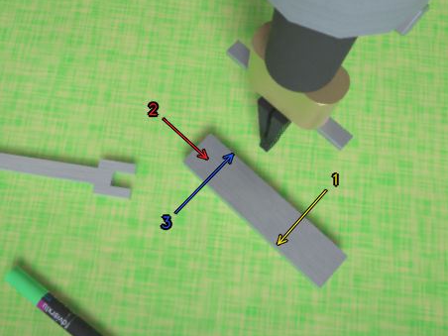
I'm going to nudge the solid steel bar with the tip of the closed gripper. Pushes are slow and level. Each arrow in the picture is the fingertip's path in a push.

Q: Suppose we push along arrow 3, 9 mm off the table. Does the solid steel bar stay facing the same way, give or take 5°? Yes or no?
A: No
